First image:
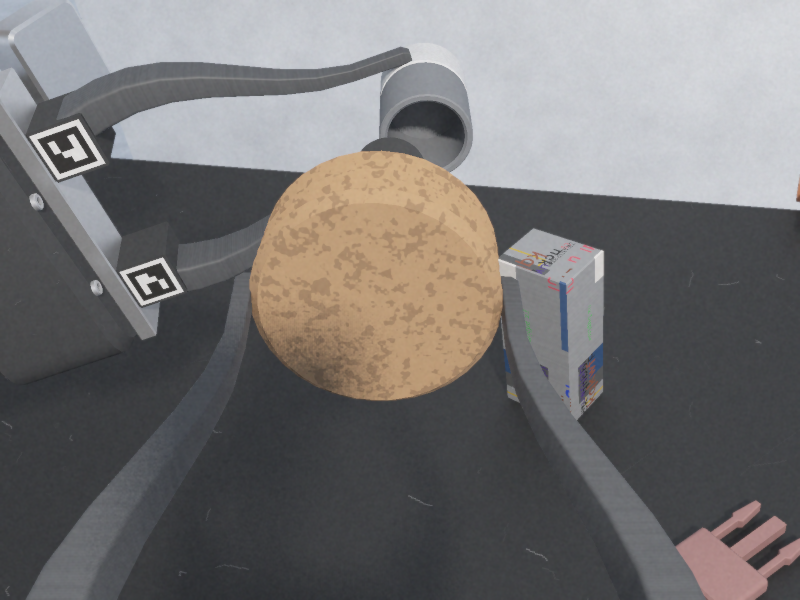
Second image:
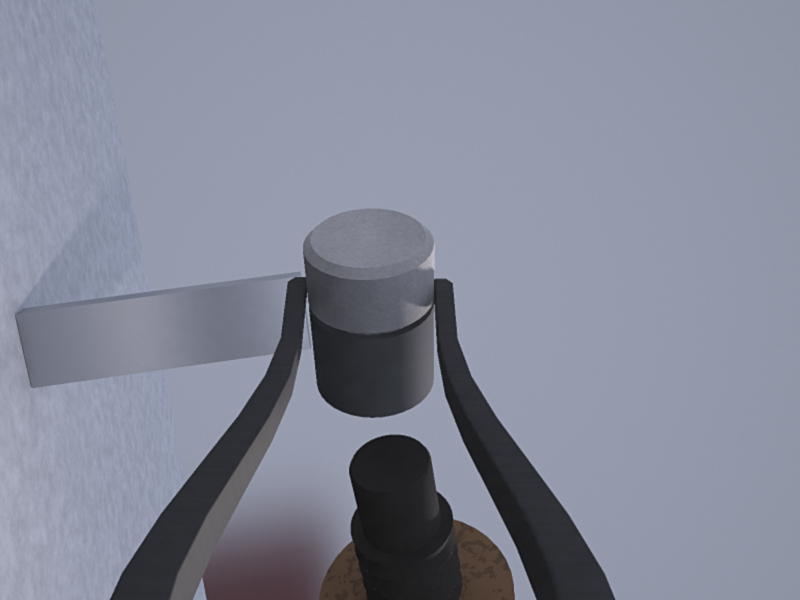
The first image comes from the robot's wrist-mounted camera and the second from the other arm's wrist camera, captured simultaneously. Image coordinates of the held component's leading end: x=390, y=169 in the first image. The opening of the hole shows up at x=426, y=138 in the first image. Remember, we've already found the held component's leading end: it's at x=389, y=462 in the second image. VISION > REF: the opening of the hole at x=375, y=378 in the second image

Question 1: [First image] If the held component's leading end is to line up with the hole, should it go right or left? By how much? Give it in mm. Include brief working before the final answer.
Tip at x=390, y=169, hole at x=426, y=138
Gap along the axis ≈ 16.9 mm
Pushed straight in, it lands at x=390, y=139
Its miss has a component of 35.5 px left
Scale that way ≈ 3.55 px/mm
Offset = 35.5 / 3.55 = 10.0 mm
=> Right, 10.0 mm

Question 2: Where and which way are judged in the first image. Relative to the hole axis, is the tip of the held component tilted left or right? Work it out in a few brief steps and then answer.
Tip at x=390, y=169
50 mm back along its center line: x=379, y=265
If it were straight, that would be at x=389, y=285
The difference has a component of 8.9 px left
At about 4.56 px/mm, that's 8.9 / 4.56 = 2.0 mm
Its back end leans asin(2.0 / 50) = 2° that way, so its tip points right
=> Right

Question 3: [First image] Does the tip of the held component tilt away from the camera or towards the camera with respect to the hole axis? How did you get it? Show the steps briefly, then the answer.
If it were straight, the held component would be seen about 30° from end-on
It's seen about 24° from end-on
Its back end leans 30 - 24 = 6° towards the camera, so its tip points away from the camera
=> Away

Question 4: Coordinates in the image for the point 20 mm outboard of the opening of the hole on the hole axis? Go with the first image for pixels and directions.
x=428, y=175

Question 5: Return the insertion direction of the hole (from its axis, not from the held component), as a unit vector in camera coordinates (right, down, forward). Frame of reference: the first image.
[0.00, -0.63, 0.77]

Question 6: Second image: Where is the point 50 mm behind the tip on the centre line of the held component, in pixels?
x=416, y=597

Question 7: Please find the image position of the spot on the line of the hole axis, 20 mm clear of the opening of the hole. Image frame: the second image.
x=378, y=442

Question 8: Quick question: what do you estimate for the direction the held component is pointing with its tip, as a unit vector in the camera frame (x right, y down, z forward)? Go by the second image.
[-0.14, -0.81, -0.57]

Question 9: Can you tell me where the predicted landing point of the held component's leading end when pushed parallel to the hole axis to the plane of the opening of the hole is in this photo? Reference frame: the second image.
x=387, y=407

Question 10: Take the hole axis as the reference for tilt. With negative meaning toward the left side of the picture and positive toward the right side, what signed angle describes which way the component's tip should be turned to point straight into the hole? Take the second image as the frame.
+6°

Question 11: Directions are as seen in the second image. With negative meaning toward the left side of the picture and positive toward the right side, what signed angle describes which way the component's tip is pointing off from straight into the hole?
-6°
